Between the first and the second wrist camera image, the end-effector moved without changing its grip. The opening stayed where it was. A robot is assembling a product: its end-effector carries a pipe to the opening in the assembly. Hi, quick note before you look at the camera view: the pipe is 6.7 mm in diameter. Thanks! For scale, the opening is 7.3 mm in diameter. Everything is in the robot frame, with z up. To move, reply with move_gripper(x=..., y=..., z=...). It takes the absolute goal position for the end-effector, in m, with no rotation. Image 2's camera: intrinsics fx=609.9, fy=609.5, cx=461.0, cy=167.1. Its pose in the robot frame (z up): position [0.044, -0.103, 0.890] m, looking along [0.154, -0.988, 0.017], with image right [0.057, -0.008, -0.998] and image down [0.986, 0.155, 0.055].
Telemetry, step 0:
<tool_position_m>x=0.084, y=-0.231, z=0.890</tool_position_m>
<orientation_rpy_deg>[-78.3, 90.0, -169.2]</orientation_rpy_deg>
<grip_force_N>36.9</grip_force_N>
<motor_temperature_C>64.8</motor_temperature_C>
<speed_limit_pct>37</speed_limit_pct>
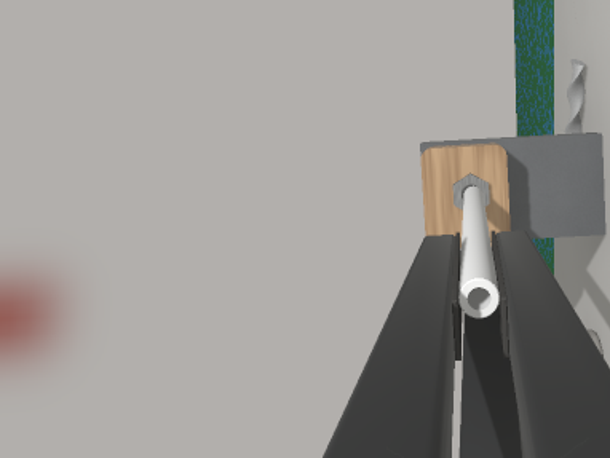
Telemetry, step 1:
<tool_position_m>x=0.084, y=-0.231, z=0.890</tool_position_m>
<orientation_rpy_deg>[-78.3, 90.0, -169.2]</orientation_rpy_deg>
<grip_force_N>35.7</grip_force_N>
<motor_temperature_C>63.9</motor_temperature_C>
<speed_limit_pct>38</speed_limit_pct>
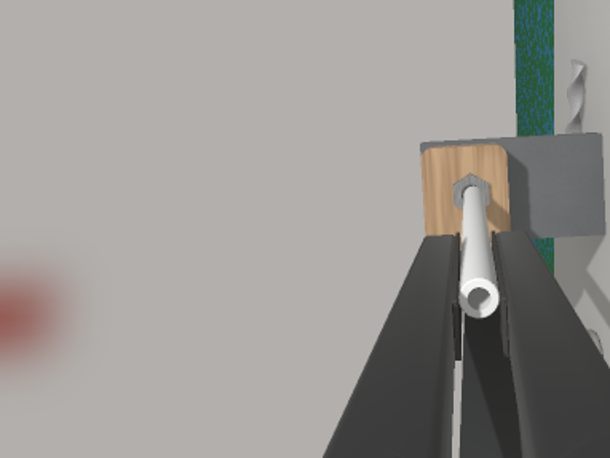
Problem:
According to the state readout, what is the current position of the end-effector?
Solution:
x=0.084, y=-0.231, z=0.890
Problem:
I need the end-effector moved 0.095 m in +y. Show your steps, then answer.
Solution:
Now at x=0.084, y=-0.231, z=0.890
Move by x=0.000, y=0.095, z=0.000
x: 0.084 + 0.000 = 0.084
y: -0.231 + 0.095 = -0.136
z: 0.890 + 0.000 = 0.890
So: move_gripper(x=0.084, y=-0.136, z=0.890)
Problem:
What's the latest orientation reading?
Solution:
[-78.3, 90.0, -169.2]
